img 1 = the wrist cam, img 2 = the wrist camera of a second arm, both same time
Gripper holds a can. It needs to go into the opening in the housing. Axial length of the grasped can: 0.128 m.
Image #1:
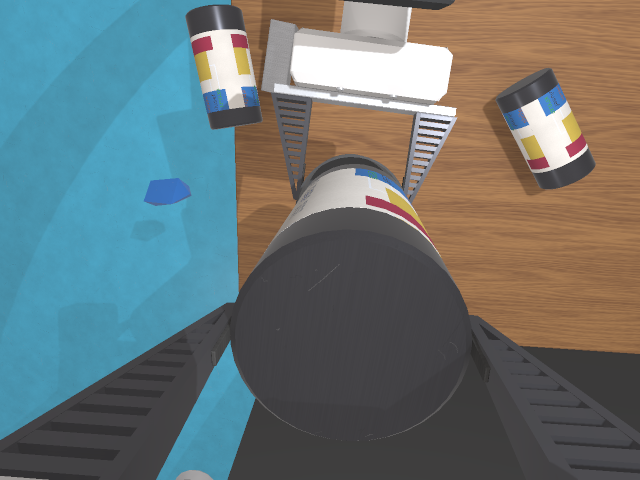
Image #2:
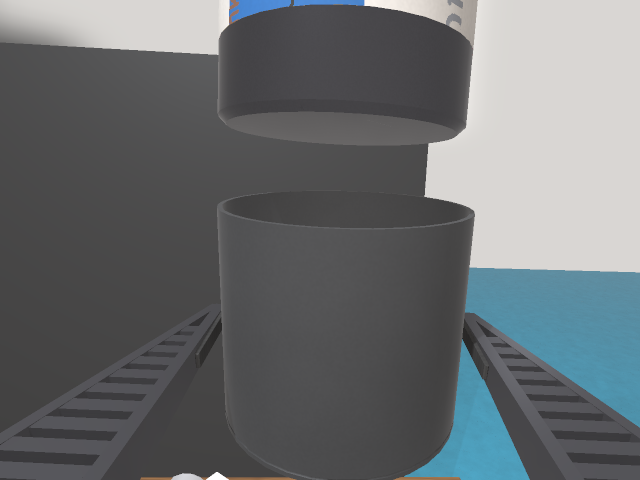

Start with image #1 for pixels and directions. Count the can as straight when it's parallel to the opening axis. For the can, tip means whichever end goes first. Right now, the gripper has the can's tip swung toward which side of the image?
Right
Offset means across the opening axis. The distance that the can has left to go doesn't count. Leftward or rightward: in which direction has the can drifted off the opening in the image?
Rightward
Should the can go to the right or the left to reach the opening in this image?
The left
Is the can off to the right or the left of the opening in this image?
The right
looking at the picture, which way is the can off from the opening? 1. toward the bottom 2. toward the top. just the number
1
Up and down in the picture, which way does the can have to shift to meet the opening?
Up
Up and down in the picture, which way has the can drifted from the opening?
Down
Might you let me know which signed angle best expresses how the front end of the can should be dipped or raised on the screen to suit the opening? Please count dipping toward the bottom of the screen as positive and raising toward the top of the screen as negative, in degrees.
+5°
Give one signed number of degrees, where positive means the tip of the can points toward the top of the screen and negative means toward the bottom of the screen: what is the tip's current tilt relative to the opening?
5
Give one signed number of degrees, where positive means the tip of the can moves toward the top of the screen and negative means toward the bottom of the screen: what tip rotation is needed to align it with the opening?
-5
